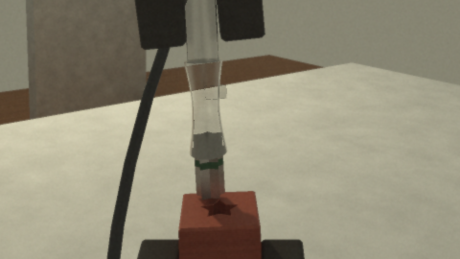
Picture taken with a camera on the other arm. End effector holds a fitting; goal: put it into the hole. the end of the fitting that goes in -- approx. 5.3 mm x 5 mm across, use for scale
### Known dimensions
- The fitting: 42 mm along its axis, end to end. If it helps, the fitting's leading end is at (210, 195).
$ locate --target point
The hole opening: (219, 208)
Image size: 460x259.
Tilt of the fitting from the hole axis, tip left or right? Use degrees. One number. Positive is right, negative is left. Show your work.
Tip at (210, 195)
30 mm back along its center line: (201, 30)
If it were straight, that would be at (206, 32)
The difference has a component of 4.9 px left
At about 5.74 px/mm, that's 4.9 / 5.74 = 0.9 mm
Its back end leans asin(0.9 / 30) = 2° that way, so its tip points right
Final answer: 2
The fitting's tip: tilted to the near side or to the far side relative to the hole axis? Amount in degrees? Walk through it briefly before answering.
If it were straight, the fitting would be seen about 65° from end-on
It's seen about 72° from end-on
Its back end leans 72 - 65 = 7° to the far side, so its tip points to the near side
Final answer: near side, 7 degrees
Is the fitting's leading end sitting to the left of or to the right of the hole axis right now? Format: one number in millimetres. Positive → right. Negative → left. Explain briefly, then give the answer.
Tip at (210, 195), hole at (219, 208)
Gap along the axis ≈ 0.5 mm
Pushed straight in, it lands at (211, 198)
Its miss has a component of 8.2 px left
Scale that way ≈ 5.63 px/mm
Offset = 8.2 / 5.63 = 1.5 mm
Final answer: -1.5
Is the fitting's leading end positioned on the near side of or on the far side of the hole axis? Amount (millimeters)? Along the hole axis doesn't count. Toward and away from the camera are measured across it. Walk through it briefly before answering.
Tip at (210, 195), hole at (219, 208)
Gap along the axis ≈ 0.5 mm
Pushed straight in, it lands at (211, 198)
Its miss has a component of 10.4 px to the far side
Scale that way ≈ 2.53 px/mm
Offset = 10.4 / 2.53 = 4.1 mm
Final answer: far side, 4.1 mm
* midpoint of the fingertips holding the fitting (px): (203, 39)
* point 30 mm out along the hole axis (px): (215, 38)
